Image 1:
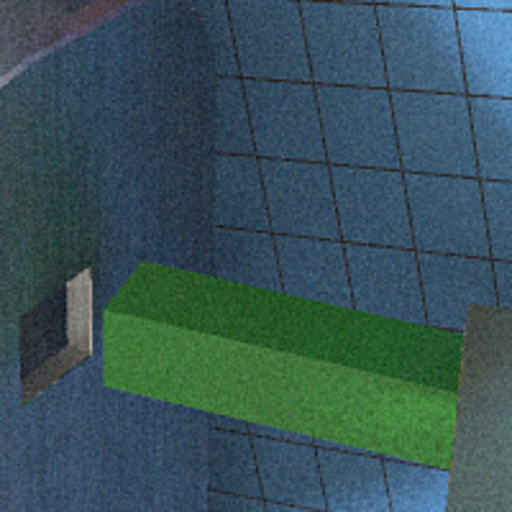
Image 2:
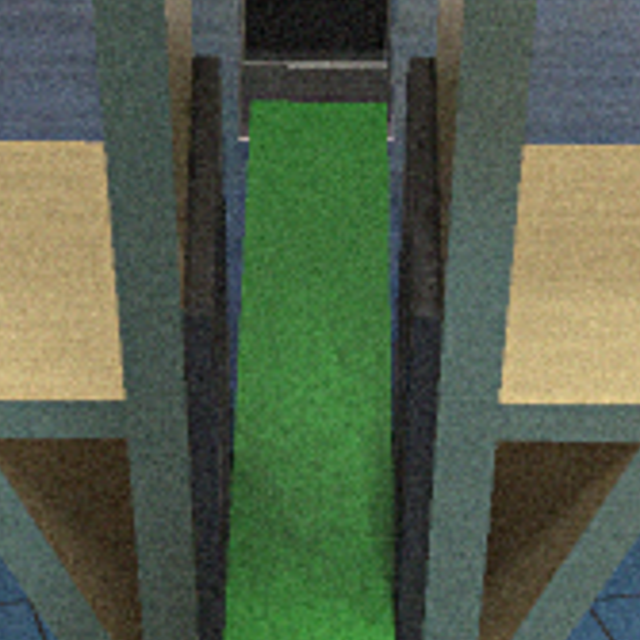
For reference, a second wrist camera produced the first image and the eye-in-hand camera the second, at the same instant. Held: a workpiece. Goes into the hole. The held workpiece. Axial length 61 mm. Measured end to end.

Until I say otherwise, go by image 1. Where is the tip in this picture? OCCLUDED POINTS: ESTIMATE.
(123, 322)
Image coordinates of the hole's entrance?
(57, 336)
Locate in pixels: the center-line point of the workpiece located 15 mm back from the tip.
(289, 362)
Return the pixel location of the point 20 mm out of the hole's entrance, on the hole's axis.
(255, 420)
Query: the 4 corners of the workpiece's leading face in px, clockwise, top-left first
(142, 260), (141, 334), (103, 386), (103, 309)
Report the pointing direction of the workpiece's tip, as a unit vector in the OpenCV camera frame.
[-0.97, -0.21, 0.14]
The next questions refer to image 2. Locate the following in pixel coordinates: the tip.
(318, 159)
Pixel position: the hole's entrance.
(316, 66)
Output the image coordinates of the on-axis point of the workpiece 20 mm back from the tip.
(315, 367)
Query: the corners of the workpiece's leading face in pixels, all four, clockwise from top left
(250, 101), (387, 102), (384, 214), (252, 213)
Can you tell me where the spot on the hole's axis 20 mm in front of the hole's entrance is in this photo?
(316, 187)
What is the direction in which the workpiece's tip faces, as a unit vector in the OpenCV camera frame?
[0.01, -0.68, 0.73]
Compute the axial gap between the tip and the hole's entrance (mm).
3.3 mm
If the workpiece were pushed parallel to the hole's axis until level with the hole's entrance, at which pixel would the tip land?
(318, 139)
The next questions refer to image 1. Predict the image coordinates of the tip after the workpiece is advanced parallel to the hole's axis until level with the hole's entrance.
(91, 309)
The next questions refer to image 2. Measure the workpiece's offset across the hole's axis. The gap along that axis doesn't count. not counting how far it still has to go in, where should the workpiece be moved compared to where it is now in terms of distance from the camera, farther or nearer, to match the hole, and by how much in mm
nearer, 4.6 mm
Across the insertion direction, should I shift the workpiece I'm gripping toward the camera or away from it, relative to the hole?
I should shift it toward the camera.
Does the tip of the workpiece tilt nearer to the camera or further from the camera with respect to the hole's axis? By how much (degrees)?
Nearer, 14°
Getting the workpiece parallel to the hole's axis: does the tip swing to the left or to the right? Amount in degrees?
Left, 1°
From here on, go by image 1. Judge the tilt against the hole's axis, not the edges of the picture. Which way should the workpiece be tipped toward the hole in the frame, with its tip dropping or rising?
rising
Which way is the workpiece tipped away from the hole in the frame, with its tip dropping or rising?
dropping
